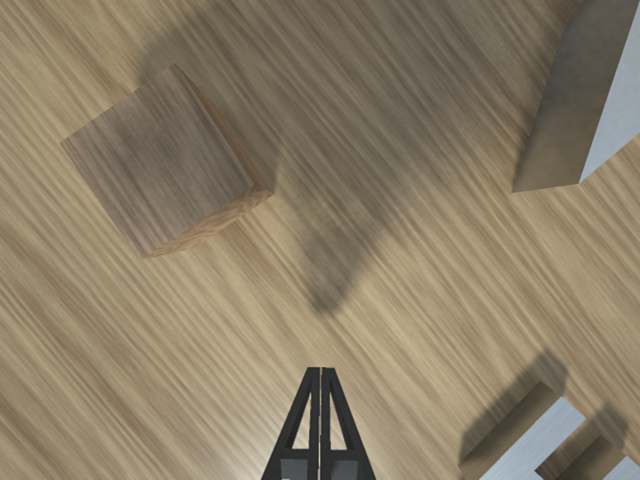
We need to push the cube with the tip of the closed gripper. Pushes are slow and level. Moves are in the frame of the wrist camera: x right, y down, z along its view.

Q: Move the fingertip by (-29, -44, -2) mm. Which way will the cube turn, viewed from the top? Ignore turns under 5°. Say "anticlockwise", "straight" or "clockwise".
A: straight

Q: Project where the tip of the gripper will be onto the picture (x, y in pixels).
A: (212, 210)

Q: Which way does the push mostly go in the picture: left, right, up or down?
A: up

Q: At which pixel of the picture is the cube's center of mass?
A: (185, 172)

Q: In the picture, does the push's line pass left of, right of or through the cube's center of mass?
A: Through it

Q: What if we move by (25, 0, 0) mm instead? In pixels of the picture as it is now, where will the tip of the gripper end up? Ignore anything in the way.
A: (412, 372)

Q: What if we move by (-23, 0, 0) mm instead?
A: (235, 372)
